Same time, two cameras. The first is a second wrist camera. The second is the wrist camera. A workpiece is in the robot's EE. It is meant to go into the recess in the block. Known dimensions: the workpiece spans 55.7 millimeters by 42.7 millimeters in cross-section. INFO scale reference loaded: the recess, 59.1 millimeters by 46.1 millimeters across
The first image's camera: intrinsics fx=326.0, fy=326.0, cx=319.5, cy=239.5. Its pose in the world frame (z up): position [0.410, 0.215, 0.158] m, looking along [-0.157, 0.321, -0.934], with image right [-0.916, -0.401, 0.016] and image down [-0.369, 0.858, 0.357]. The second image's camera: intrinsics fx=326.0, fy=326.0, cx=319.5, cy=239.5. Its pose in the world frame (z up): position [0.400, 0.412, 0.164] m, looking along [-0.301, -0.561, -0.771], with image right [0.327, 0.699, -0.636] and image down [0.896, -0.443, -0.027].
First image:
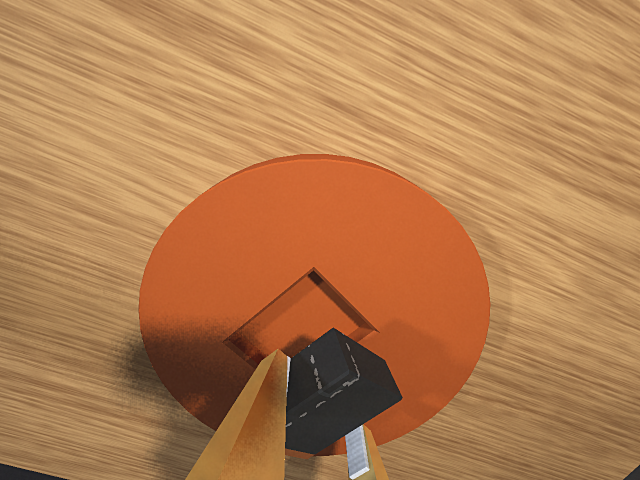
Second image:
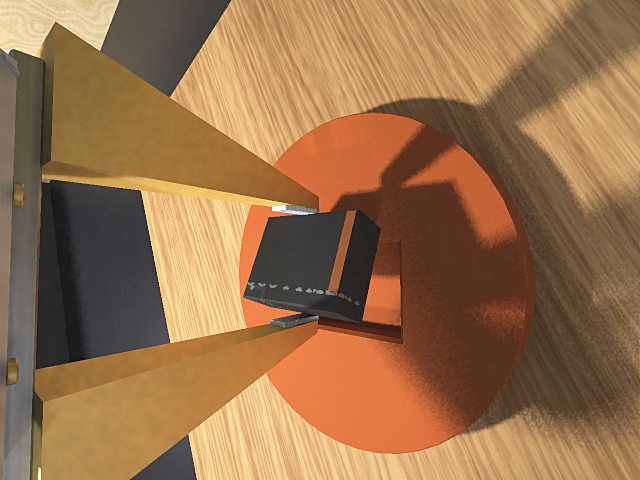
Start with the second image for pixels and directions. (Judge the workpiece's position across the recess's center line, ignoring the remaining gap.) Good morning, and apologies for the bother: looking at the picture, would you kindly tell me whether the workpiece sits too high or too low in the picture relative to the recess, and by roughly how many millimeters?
Too high, by 9 mm
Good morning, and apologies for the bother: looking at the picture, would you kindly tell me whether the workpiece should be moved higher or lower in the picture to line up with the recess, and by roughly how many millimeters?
Lower, by 9 mm
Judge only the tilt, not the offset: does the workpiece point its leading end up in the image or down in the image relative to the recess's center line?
down
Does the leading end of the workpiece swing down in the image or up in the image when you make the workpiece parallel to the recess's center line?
up
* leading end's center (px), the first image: [313, 376]
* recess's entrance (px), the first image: [300, 337]
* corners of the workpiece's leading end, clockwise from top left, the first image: [238, 396], [332, 327], [381, 358], [298, 415]
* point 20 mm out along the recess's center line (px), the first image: [299, 365]
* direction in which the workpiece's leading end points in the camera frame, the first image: [-0.26, -0.59, 0.77]
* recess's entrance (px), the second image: [346, 286]
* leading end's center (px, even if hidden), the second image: [322, 271]
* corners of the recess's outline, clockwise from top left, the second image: [305, 244], [397, 241], [399, 339], [305, 323]
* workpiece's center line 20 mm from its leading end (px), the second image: [296, 256]
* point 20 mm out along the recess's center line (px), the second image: [323, 290]
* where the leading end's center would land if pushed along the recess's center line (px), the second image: [346, 269]
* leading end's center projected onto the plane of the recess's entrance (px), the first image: [313, 347]
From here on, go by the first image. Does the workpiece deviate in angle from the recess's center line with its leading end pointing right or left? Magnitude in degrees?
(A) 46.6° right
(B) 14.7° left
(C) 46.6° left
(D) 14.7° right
B
